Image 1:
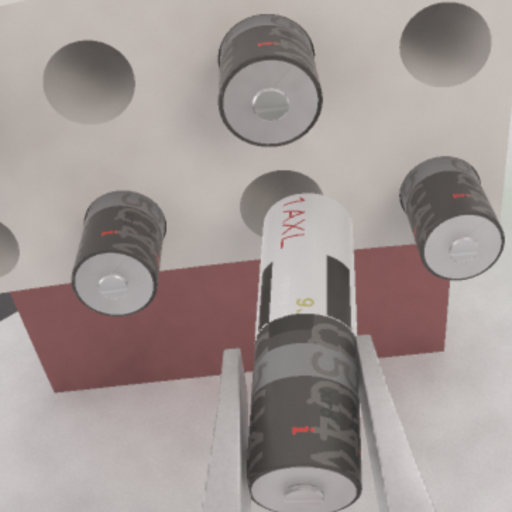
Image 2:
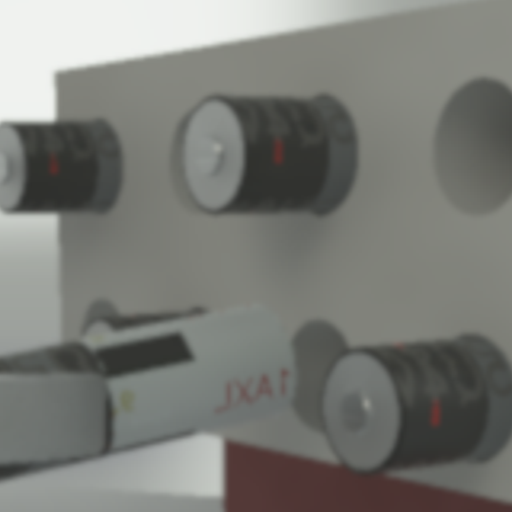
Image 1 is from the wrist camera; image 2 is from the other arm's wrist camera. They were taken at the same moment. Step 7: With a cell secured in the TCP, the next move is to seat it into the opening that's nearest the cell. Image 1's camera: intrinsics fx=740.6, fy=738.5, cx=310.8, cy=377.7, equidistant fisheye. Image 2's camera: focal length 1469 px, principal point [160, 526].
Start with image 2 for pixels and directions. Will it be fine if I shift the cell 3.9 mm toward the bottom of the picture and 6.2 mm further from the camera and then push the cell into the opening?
No. Swing the cell's tail end 6° toward the top of the picture and 7° nearer to the camera, pivoting on its tip. Then make that move, and push it straight in.
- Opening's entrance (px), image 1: [282, 206]
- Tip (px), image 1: [308, 225]
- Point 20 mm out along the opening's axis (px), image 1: [286, 252]
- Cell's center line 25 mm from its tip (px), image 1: [306, 304]
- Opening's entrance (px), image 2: [319, 376]
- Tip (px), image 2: [267, 360]
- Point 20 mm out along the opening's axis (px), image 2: [235, 384]
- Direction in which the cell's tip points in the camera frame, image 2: [0.89, -0.23, 0.40]
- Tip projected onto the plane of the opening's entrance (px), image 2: [338, 354]
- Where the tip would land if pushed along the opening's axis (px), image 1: [302, 188]
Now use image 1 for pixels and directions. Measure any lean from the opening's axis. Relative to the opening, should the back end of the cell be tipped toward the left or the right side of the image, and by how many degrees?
Toward the right side, 6 degrees
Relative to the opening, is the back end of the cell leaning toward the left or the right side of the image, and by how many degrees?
Toward the left side, 6 degrees
